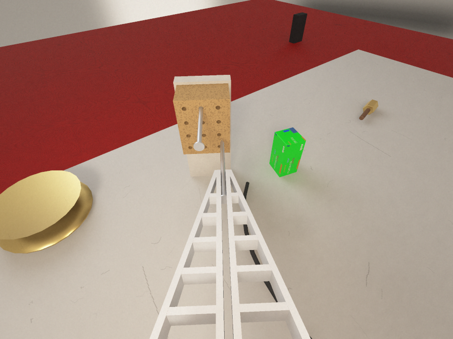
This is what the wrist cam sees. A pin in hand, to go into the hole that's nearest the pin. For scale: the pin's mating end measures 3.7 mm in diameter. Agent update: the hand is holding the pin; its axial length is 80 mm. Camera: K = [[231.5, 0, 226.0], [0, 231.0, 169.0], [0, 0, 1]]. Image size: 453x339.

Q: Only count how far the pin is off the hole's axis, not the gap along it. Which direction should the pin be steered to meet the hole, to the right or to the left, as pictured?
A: It should be steered to the left.
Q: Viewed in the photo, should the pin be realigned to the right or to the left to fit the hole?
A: Left
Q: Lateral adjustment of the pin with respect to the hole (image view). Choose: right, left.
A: Left
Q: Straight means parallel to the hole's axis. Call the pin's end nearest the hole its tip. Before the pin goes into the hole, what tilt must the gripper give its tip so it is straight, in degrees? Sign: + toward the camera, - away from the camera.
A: +8.2°
